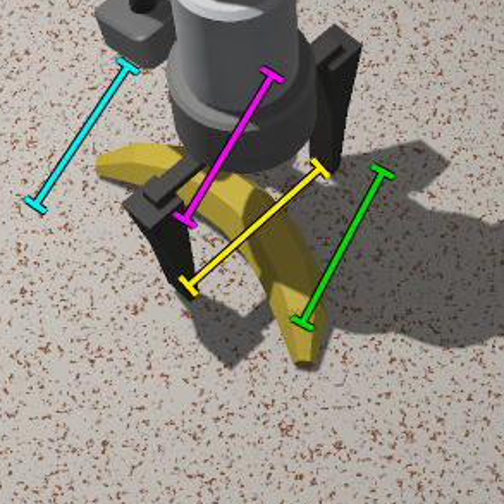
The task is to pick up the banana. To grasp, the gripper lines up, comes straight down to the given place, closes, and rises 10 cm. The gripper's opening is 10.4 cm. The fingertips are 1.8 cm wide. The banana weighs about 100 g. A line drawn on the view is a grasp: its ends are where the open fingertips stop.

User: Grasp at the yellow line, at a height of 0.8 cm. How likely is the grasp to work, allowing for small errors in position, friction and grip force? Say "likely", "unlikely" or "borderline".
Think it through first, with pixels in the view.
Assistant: Open fingertips: (188, 285) and (320, 168)
Way in: clear.
The fingers overlap it by 2.2 cm from their tips.
Width at the pads: 3.6 cm
Once gripped, the pads press on it head-on.
Weight: about 100 g
Center of mass: (234, 222), 0.9 cm horizontally from the middle of where it's gripped
The pads can hold that.
Answer: likely
